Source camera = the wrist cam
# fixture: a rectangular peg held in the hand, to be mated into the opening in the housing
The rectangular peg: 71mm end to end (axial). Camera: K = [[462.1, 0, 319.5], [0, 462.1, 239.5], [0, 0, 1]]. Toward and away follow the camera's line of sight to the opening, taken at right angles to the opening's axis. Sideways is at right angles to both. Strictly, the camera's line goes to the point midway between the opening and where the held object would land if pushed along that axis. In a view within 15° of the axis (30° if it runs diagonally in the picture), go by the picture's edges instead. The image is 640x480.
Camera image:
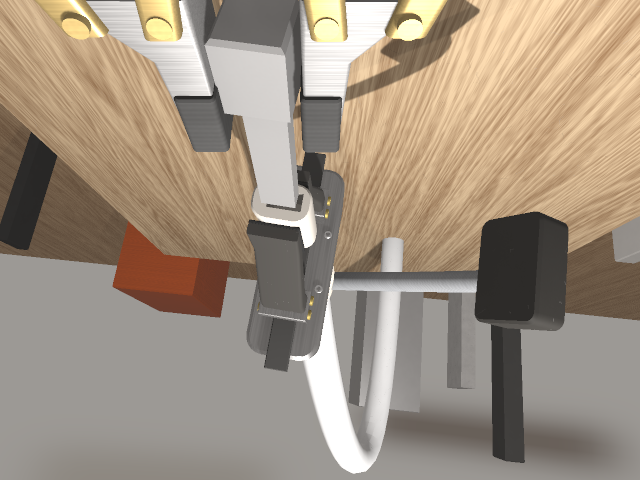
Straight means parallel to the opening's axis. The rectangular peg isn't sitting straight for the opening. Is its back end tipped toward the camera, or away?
Away

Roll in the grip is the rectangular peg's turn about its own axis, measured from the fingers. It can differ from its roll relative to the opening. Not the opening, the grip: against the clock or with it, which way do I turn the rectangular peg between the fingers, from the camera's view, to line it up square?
against

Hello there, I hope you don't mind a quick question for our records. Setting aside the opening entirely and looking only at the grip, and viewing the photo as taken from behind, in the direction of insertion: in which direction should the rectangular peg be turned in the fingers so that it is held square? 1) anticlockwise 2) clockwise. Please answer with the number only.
1

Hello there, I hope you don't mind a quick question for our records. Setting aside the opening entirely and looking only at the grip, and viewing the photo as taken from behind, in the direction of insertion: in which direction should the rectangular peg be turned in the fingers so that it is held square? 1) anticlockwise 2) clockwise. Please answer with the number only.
1

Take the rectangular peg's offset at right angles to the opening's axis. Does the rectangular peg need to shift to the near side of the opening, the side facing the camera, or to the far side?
far

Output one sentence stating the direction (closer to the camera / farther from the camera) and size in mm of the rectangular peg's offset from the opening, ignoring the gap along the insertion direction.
The rectangular peg is 2.1 mm closer to the camera.

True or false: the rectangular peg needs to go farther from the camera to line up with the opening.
True

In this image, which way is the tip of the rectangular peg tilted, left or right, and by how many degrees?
Left, 7 degrees

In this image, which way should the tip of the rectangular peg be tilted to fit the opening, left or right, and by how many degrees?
Right, 7 degrees

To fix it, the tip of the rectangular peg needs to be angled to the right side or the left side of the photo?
It needs to be angled to the right side.

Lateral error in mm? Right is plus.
-1.3 mm

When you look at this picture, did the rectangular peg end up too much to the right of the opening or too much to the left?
left

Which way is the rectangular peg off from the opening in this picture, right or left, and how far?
Left, 1.3 mm
